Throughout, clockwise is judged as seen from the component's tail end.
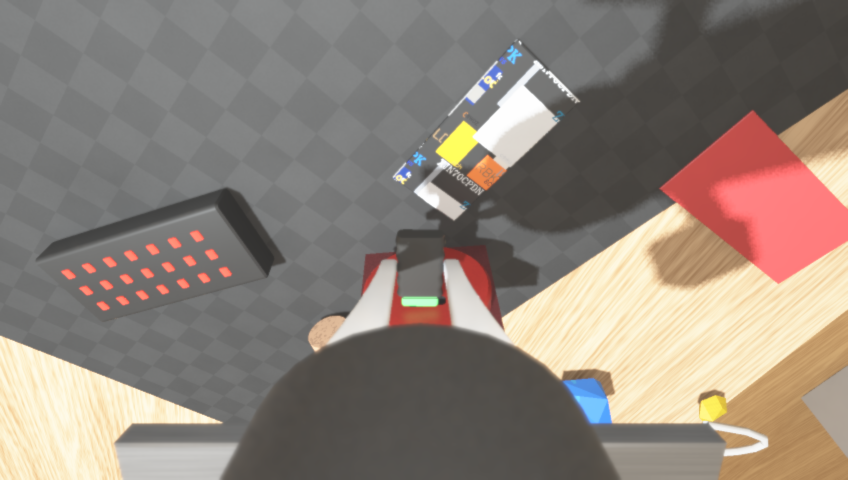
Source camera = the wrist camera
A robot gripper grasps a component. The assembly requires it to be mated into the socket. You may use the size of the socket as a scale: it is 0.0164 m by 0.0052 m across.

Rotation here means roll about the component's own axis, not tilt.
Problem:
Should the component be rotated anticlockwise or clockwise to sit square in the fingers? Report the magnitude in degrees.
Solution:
0°

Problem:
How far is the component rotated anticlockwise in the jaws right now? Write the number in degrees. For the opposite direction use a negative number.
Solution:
0
